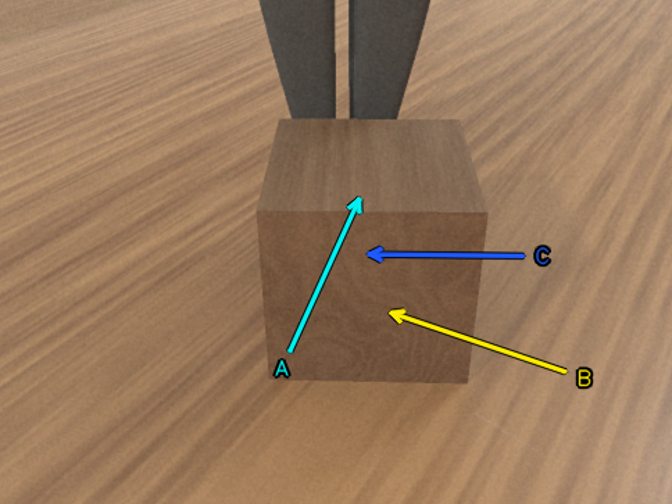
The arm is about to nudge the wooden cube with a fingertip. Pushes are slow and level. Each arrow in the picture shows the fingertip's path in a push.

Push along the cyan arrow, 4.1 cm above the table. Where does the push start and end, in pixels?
From (289, 351) to (358, 199)

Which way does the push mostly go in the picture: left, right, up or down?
up

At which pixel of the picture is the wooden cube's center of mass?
(368, 244)

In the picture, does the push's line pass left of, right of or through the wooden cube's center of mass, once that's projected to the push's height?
Through it

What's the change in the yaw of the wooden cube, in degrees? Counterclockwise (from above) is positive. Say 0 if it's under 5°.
0
